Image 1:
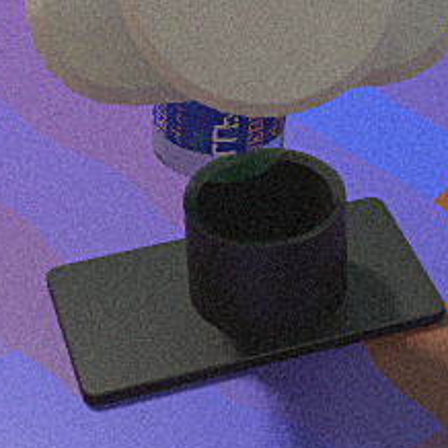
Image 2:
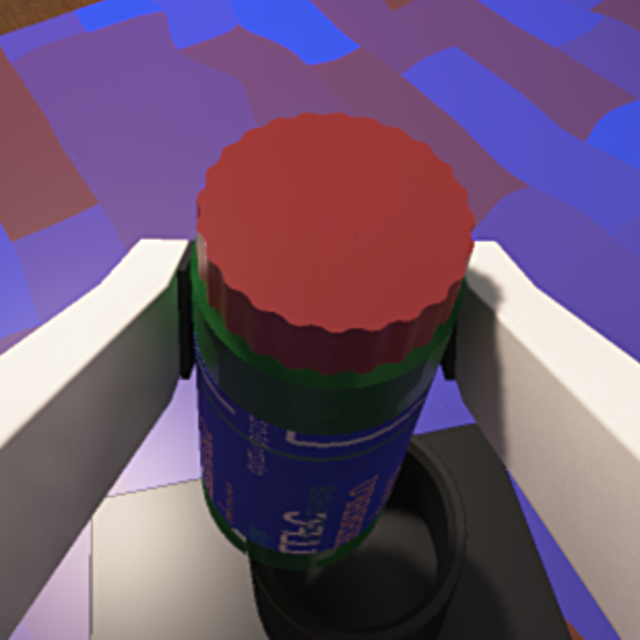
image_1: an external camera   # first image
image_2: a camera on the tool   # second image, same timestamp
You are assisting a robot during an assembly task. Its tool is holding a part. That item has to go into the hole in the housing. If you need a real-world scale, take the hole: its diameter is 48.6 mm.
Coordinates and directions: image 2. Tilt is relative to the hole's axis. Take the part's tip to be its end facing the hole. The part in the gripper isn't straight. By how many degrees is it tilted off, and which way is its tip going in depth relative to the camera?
2°, tip away from the camera
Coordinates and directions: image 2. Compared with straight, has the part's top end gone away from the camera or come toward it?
Toward
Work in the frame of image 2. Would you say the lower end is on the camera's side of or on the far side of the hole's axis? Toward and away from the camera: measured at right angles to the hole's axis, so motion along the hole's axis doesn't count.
Far side
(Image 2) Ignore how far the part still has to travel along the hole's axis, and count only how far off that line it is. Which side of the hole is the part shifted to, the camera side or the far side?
The far side, 3.0 mm.
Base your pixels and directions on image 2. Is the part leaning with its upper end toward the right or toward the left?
Its upper end is leaning toward the right.
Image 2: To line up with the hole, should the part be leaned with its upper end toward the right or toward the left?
Its upper end should be leaned toward the left.
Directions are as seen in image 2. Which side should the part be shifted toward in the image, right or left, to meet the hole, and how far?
Right, 15.5 mm
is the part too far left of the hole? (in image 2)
yes
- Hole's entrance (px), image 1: [264, 194]
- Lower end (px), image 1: [217, 145]
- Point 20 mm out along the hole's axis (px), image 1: [262, 148]
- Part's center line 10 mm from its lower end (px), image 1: [218, 121]
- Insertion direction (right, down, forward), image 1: [0.02, 0.87, 0.49]
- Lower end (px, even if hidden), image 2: [295, 469]
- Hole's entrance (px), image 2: [355, 518]
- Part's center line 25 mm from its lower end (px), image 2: [303, 423]
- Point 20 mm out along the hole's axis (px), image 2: [358, 484]
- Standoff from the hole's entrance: 2.06 cm
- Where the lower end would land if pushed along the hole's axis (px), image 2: [297, 504]
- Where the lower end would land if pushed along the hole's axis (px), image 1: [220, 192]
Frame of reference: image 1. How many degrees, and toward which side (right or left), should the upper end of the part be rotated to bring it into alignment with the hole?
5° to the left
